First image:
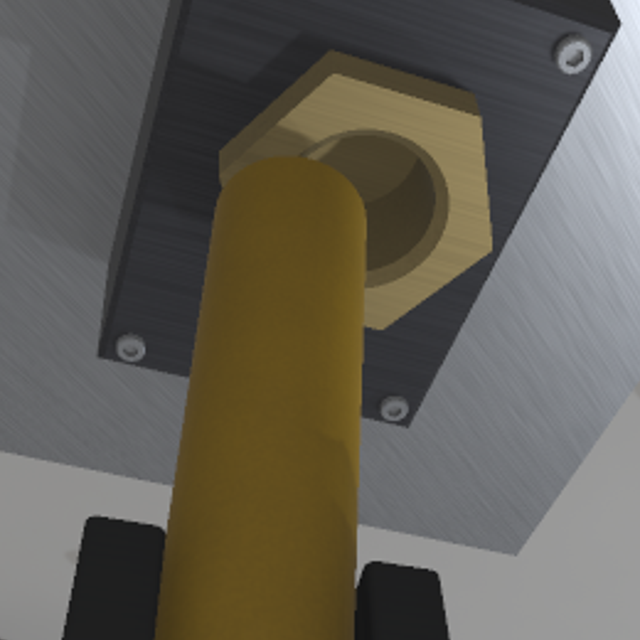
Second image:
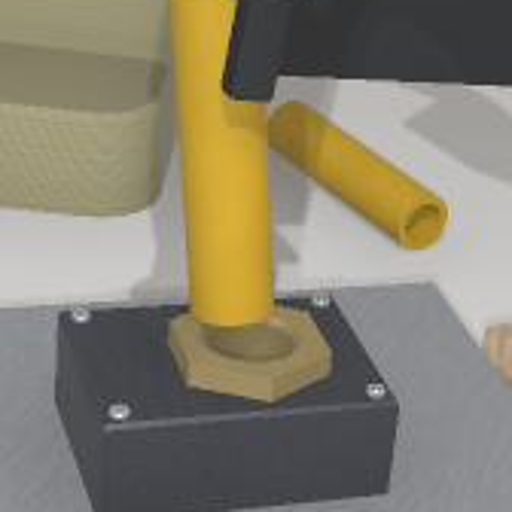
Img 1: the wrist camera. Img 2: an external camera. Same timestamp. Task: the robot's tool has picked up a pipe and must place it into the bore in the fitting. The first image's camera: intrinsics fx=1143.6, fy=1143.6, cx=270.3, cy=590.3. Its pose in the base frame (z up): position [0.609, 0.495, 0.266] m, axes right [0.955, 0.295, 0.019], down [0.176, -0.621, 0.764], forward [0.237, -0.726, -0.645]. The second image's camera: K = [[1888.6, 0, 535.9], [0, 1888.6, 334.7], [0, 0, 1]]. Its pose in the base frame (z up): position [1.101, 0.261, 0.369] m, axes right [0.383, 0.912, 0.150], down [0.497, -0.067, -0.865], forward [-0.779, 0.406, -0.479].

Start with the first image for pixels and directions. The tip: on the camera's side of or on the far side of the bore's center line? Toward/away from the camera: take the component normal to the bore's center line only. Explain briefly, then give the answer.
The first image: tip at (290,223), bore at (359,214)
The second image: tip at (232,306), bore at (250,336)
Let g be the gap along the axis, d the offset away from the first image's camera, and s the offset to the right in the first image
s ≈ -11.1 mm
In the first image it looks -0.3 mm out along the axis: 0.53 g + 0.85 d + 0.05 s = -0.3
In the second image it looks 8.1 mm out along the axis: 0.87 g - 0.33 d - 0.37 s = 8.1
Solving: g = 3.8 mm, d = -2.1 mm
Final answer: camera's side
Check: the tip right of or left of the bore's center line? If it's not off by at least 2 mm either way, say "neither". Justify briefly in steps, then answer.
Tip at (290,223), bore at (359,214)
Gap along the axis ≈ 3.8 mm
Pushed straight in, it lands at (289,210)
Its miss has a component of 69.7 px left
Scale that way ≈ 6.27 px/mm
Offset = 69.7 / 6.27 = 11.1 mm
Final answer: left
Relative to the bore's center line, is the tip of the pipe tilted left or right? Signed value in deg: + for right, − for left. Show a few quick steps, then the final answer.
Tip at (290,223)
50 mm back along its center line: (268,461)
If it were straight, that would be at (302,438)
The difference has a component of 36.4 px left
At about 7.63 px/mm, that's 36.4 / 7.63 = 4.8 mm
Its tail end leans asin(4.8 / 50) = 6° that way, so its tip points right
Final answer: 6
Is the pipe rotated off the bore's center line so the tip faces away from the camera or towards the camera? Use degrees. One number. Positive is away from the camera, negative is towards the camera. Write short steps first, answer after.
If it were straight, the pipe would be seen about 32° from end-on
It's seen about 37° from end-on
Its tail end leans 37 - 32 = 5° away from the camera, so its tip points towards the camera
Final answer: -5
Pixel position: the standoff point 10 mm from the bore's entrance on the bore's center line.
(364,249)
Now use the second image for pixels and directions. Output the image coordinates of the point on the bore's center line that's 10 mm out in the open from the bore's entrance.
(253,305)
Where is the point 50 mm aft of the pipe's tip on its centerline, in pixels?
(223,143)
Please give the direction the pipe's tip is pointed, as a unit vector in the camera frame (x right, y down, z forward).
[-0.03, 0.88, 0.48]
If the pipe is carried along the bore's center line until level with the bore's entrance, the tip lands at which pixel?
(231,317)
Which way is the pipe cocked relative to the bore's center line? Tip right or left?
right
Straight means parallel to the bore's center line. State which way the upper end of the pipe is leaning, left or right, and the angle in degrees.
Left, 7 degrees
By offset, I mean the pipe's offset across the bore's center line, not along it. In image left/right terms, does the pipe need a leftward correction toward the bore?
No
